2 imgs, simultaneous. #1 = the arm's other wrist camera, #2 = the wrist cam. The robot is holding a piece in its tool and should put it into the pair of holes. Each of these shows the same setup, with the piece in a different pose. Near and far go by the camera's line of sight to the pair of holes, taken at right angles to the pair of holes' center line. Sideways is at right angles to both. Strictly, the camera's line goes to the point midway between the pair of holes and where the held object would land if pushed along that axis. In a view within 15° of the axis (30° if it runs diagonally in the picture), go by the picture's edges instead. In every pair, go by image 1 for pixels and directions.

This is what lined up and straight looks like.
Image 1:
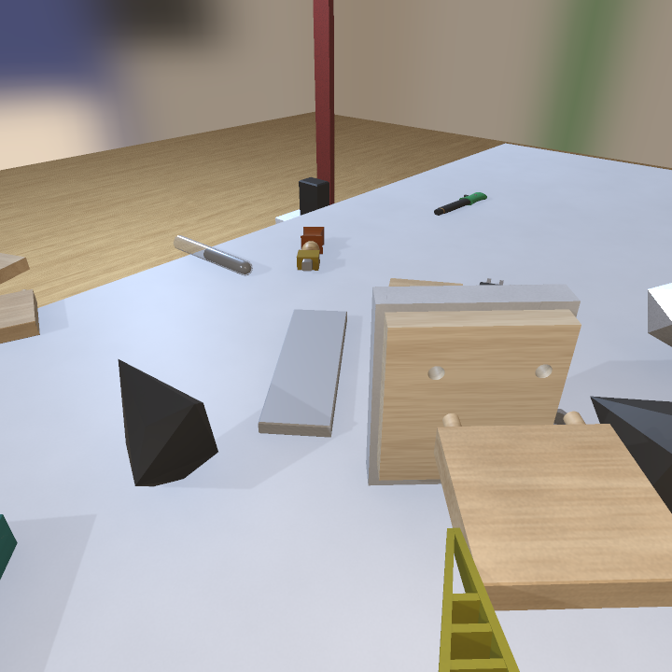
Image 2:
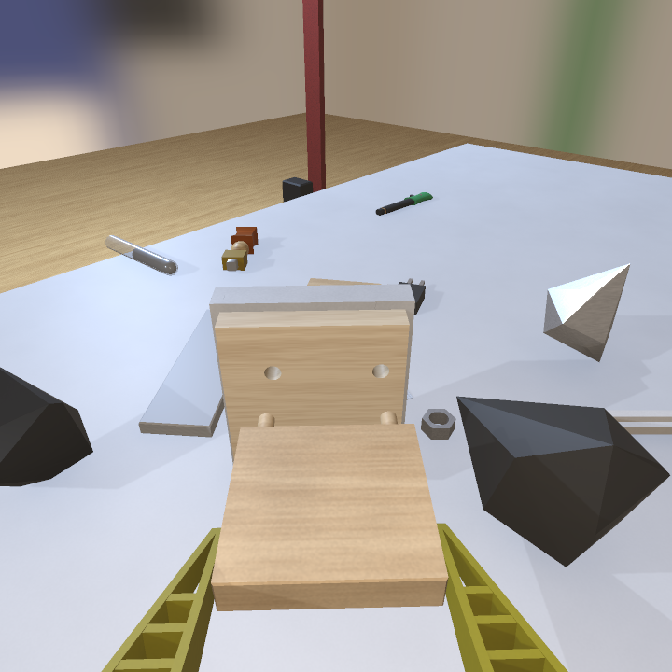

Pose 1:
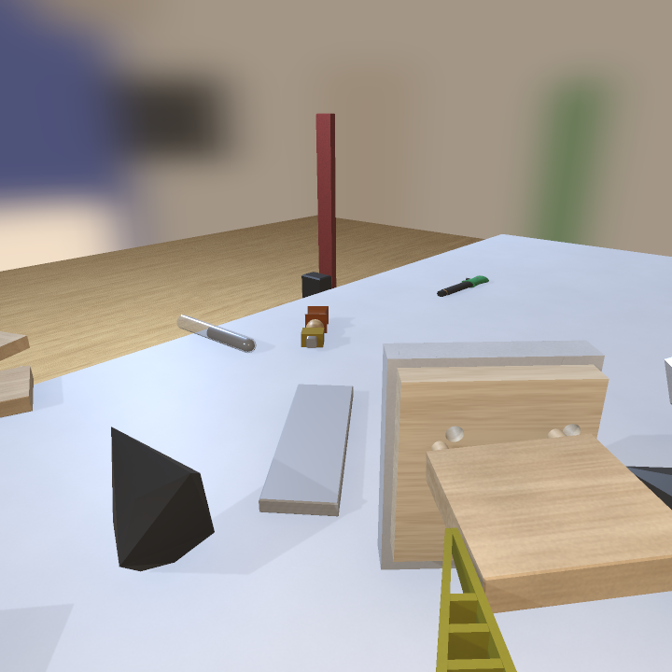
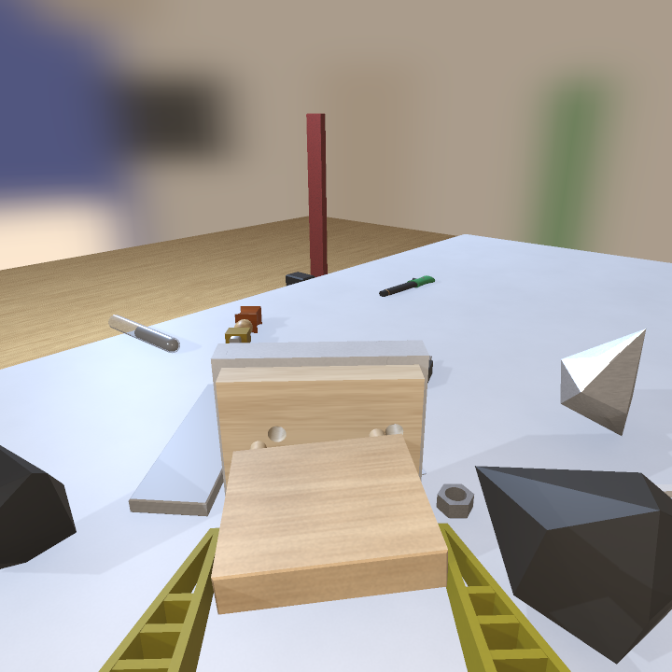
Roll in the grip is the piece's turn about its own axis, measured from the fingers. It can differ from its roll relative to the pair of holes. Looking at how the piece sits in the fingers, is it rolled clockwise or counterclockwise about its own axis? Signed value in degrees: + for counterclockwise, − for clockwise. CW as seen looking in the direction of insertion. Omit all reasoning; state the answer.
3
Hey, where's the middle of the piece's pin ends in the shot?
(496, 440)
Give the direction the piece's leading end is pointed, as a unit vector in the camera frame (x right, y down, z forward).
[-0.09, -0.34, 0.94]
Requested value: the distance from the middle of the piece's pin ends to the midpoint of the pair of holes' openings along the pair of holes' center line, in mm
2 mm

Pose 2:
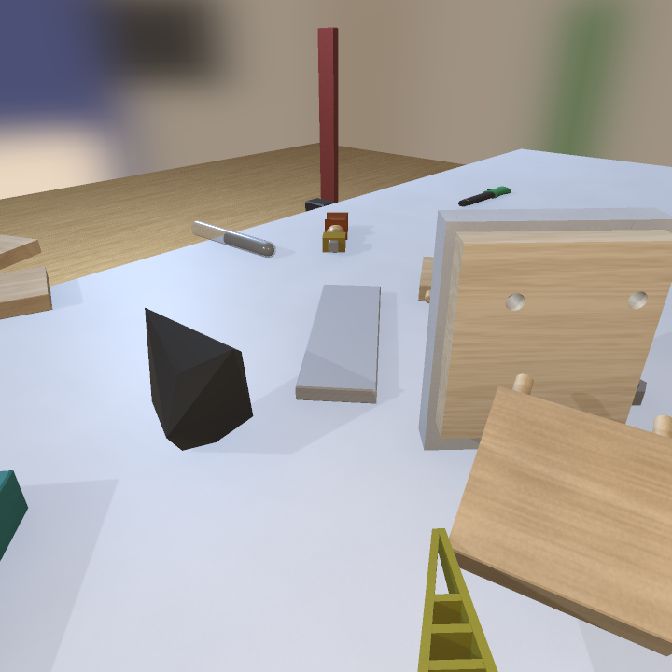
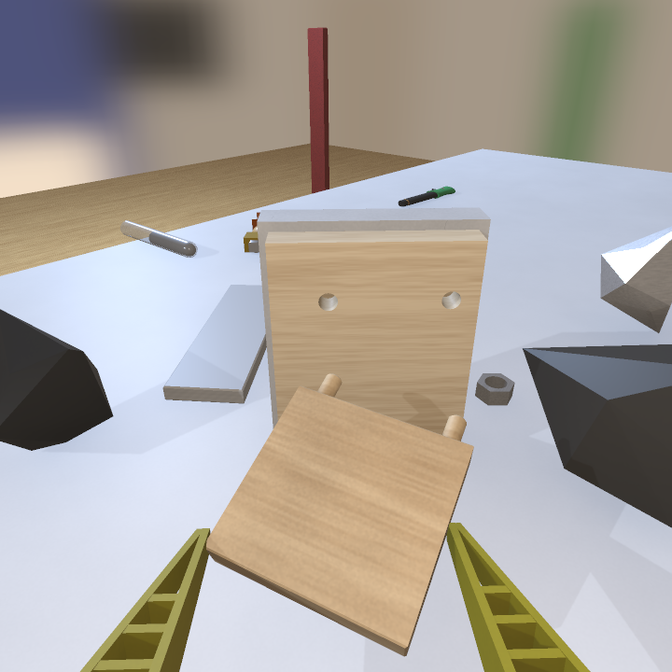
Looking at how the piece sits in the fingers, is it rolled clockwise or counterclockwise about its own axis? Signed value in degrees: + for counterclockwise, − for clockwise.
6
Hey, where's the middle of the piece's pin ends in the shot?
(592, 397)
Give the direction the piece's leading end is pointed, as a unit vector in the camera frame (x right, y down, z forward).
[0.42, -0.72, 0.56]
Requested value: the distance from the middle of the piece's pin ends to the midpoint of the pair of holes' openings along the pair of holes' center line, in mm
20 mm

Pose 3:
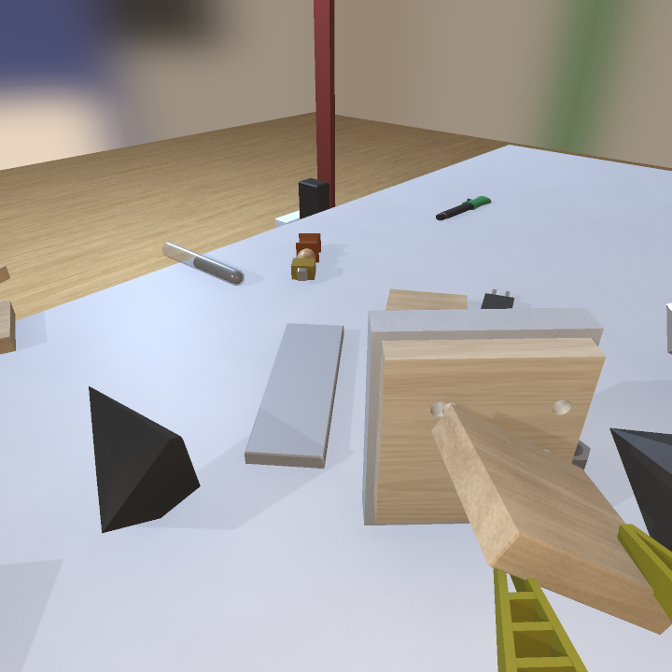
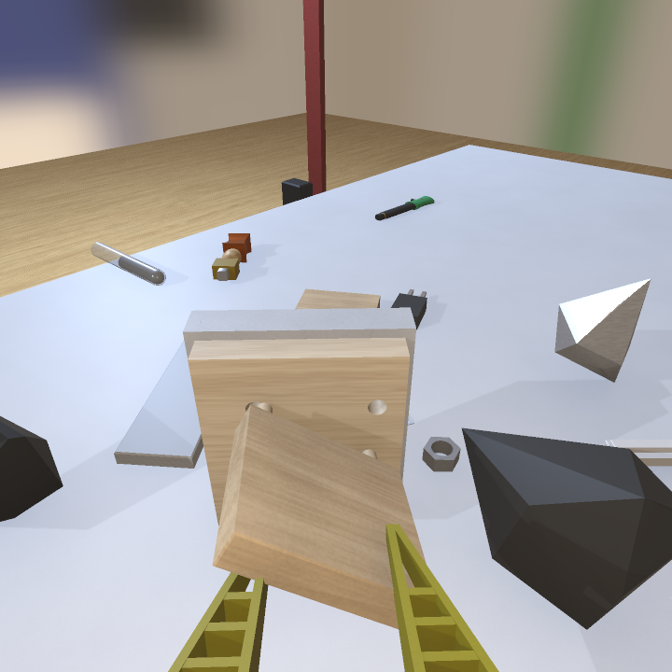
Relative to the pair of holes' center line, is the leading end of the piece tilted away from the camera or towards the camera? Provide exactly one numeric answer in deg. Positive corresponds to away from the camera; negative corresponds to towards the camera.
6
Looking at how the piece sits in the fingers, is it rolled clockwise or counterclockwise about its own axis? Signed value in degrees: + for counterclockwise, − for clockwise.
-31
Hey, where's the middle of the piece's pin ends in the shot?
(497, 432)
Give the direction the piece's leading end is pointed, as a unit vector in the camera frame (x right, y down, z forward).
[-0.08, -0.41, 0.91]
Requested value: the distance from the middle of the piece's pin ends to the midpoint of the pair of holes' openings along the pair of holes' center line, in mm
1 mm

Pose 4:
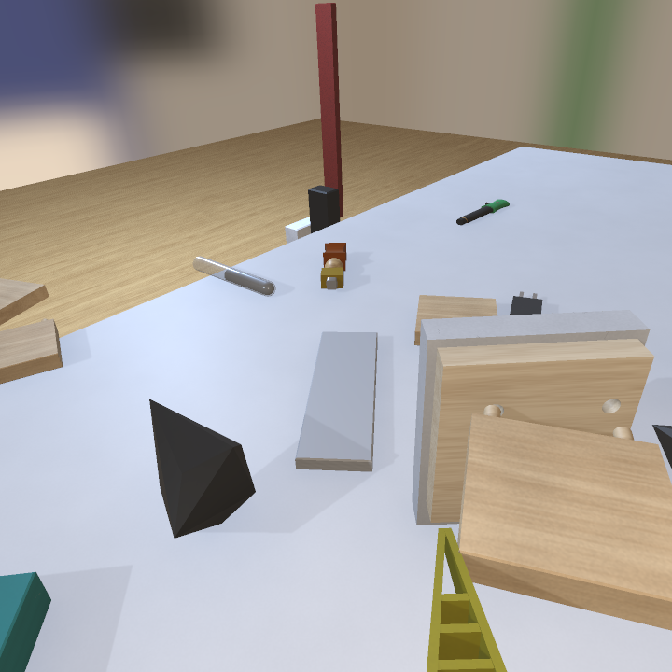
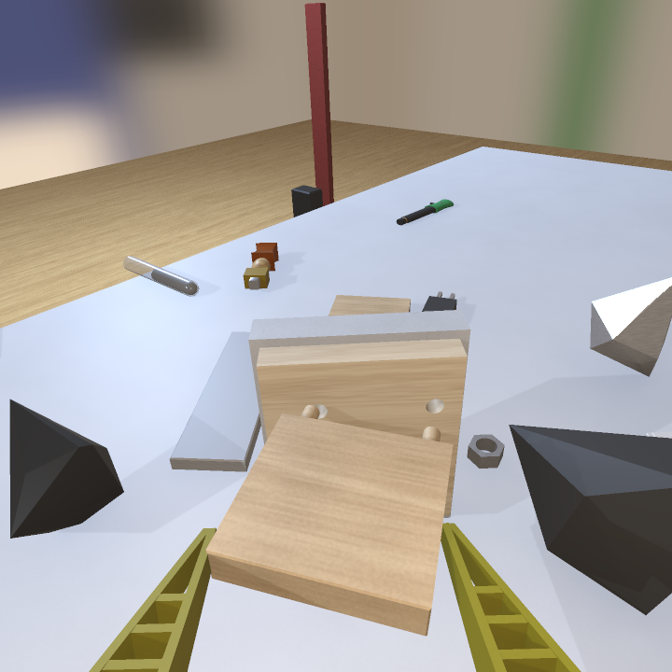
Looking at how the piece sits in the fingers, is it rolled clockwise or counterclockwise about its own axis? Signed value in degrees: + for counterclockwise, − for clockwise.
0
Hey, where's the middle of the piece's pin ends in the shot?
(555, 420)
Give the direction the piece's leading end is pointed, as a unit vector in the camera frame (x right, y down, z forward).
[0.27, -0.51, 0.82]
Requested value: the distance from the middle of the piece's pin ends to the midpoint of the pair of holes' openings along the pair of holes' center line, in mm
7 mm
